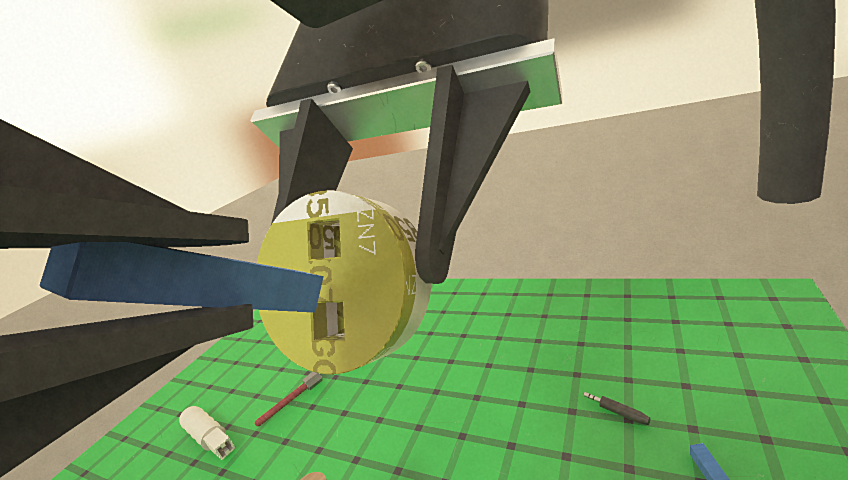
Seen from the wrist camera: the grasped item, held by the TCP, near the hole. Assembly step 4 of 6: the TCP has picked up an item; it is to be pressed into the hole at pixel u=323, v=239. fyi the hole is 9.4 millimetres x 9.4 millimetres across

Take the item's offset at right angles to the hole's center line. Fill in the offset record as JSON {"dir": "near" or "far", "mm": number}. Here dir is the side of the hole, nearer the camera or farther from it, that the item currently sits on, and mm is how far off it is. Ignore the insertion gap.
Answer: {"dir": "near", "mm": 2.9}
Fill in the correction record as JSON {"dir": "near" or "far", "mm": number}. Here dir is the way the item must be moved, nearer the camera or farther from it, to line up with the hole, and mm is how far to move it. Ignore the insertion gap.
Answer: {"dir": "far", "mm": 2.9}
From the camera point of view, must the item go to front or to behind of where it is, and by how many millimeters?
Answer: To behind, 2.9 mm
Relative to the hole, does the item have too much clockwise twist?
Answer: Yes.
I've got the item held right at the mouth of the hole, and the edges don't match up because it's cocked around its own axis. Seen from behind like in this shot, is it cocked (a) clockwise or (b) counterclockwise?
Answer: a
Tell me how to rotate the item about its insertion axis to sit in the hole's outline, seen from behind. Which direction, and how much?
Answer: Counterclockwise, 13 degrees
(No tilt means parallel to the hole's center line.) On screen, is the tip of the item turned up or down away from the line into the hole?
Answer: down
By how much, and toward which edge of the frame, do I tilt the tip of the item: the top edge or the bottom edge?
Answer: 9° toward the top edge
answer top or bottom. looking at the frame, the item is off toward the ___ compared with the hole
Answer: bottom
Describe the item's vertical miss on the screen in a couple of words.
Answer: Too far down
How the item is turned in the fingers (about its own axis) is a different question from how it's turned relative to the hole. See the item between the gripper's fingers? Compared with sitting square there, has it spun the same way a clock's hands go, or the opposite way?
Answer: It has spun the same way as a clock's hands, by 12°.
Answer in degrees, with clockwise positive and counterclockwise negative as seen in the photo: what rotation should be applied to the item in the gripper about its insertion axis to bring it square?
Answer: -12°
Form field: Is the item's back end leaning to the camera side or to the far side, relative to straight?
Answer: The back end leans 3° to the far side.
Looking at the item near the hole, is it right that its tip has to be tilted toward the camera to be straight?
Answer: No
